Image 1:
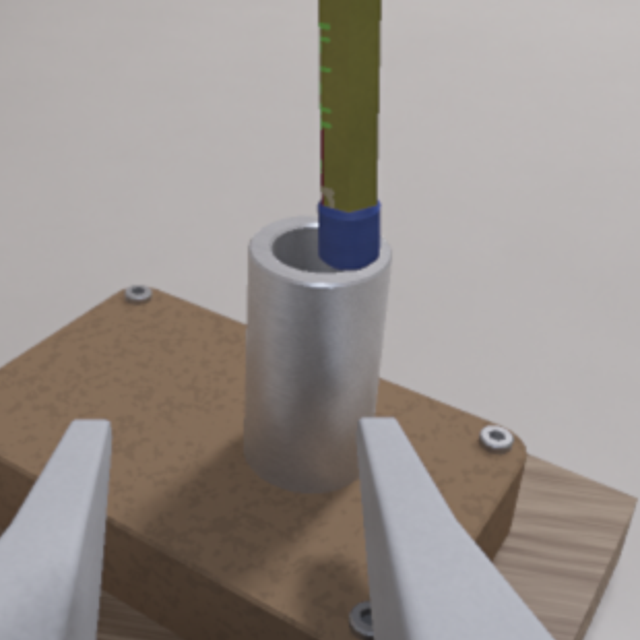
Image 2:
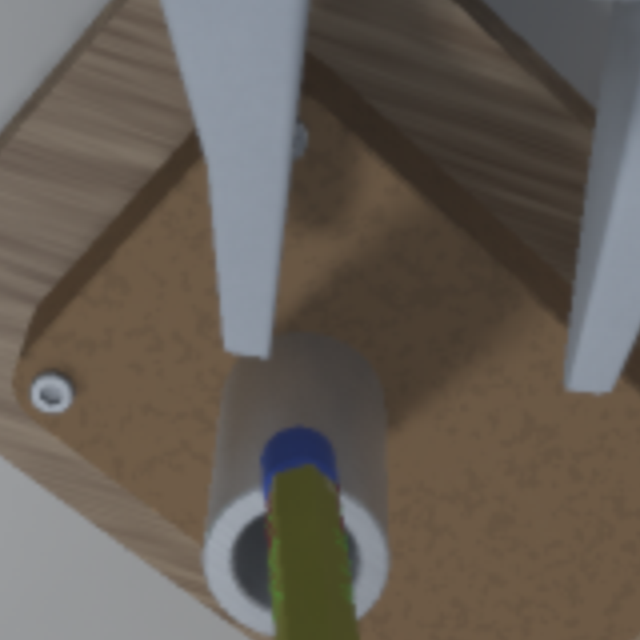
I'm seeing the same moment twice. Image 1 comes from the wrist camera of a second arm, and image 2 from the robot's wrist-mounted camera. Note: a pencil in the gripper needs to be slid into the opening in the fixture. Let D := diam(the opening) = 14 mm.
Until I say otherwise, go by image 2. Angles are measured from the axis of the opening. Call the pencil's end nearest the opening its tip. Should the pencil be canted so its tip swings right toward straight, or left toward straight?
Right
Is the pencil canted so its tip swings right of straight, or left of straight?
Left
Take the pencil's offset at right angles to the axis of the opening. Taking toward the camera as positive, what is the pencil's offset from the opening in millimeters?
18 mm
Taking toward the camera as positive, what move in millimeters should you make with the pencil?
-18 mm
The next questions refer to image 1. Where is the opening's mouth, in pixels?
[320, 247]
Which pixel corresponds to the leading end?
[348, 259]
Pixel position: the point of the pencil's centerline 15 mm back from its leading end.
[349, 147]
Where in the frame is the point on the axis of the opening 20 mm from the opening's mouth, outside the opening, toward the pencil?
[329, 116]
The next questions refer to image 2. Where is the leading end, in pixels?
[297, 455]
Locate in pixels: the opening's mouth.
[296, 563]
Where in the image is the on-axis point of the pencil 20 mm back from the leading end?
[308, 556]
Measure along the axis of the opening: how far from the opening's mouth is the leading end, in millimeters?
8 mm
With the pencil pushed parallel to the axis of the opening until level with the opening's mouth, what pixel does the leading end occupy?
[299, 417]
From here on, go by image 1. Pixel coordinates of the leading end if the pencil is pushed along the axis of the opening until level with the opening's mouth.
[344, 316]
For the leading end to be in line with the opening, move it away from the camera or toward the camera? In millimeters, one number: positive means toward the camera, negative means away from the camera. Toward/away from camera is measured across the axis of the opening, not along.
-18
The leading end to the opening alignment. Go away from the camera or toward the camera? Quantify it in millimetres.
18 mm away
